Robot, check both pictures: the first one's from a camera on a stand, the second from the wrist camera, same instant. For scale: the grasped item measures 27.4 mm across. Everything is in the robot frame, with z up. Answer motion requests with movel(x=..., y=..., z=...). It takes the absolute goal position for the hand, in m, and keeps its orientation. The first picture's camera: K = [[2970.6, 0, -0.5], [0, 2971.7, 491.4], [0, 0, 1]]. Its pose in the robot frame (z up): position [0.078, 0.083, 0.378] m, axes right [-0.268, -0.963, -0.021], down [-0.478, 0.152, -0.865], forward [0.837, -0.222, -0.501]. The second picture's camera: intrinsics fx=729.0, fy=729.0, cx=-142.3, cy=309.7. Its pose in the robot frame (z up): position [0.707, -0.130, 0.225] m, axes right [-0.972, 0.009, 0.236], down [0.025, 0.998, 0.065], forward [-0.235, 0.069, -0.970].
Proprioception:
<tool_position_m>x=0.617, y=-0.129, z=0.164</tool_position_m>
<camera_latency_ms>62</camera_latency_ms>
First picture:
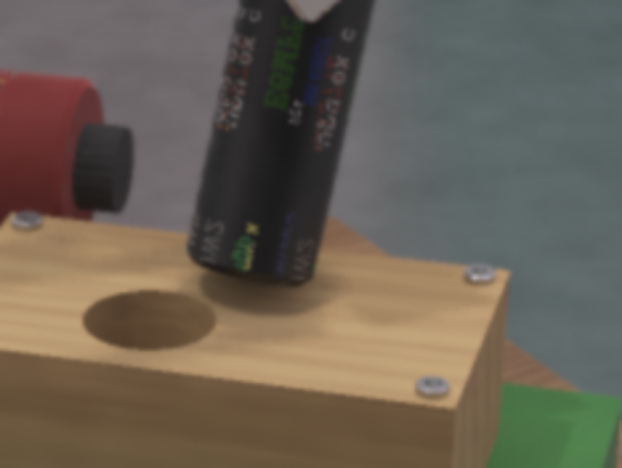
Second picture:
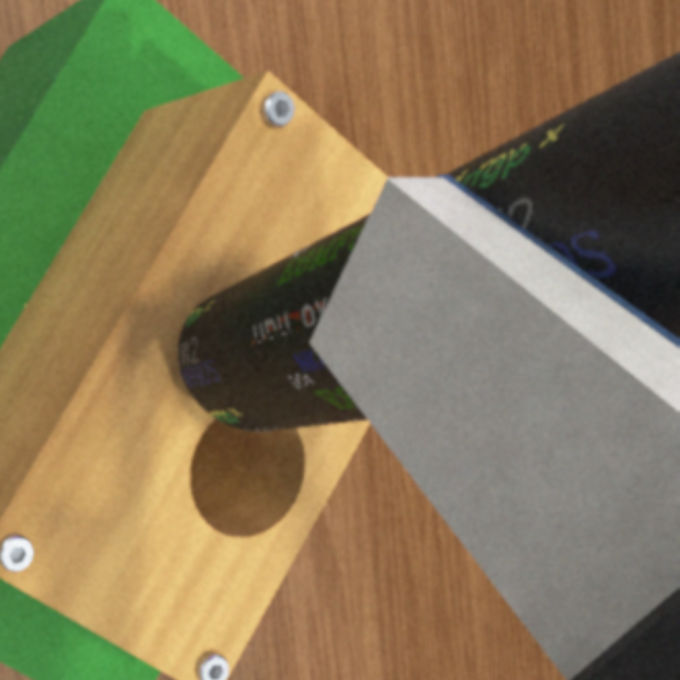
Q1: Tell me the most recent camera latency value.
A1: 62 ms
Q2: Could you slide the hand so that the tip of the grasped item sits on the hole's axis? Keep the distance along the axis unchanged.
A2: movel(x=0.611, y=-0.106, z=0.164)
